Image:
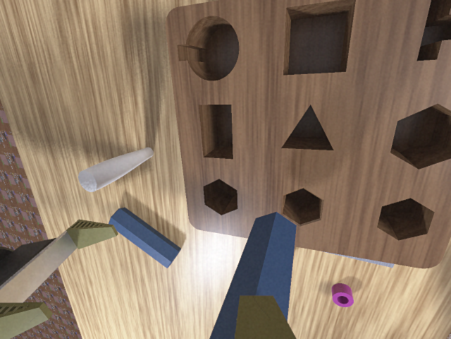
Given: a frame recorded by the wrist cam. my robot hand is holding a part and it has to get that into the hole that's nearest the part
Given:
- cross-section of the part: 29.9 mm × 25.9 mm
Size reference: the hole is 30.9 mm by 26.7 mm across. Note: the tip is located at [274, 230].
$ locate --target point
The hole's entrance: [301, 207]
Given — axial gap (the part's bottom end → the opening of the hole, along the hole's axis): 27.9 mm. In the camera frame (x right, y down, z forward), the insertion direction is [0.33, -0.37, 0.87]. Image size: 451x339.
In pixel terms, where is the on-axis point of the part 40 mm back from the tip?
[264, 276]
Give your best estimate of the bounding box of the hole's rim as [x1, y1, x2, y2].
[282, 189, 321, 224]
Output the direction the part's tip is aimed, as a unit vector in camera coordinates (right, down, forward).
[0.33, -0.37, 0.87]
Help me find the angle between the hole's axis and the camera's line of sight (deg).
30 deg
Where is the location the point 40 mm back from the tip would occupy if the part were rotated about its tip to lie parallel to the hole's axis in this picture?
[264, 276]
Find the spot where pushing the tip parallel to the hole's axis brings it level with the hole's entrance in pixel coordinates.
[279, 209]
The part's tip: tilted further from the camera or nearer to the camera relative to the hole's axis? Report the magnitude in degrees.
0 deg
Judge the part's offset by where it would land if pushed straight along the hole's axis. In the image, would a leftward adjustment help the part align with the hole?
No
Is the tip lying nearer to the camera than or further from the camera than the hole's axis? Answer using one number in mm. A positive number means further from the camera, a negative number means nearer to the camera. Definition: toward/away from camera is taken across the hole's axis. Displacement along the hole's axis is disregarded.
+4.6
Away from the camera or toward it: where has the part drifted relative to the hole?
Away from it
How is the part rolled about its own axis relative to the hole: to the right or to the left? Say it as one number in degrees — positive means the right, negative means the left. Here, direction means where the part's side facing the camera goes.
+2
